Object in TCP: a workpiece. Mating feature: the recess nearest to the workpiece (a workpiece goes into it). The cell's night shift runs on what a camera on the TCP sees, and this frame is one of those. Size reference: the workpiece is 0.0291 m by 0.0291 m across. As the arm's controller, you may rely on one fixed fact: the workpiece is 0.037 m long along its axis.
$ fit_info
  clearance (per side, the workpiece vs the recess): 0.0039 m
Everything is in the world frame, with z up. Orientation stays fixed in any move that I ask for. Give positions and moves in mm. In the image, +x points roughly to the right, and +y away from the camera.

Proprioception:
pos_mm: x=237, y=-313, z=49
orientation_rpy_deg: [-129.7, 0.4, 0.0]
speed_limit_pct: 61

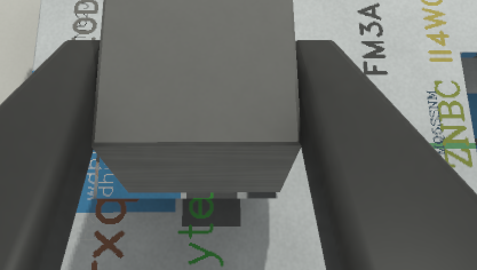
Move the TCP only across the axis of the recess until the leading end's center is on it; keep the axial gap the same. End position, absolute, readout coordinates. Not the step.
x=233, y=-309, z=49
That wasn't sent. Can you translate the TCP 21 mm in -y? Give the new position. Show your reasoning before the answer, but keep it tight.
Now at x=237, y=-313, z=49
Move by x=0, y=-21, z=0
x: 237 + 0 = 237
y: -313 - 21 = -334
z: 49 + 0 = 49
=> x=237, y=-334, z=49
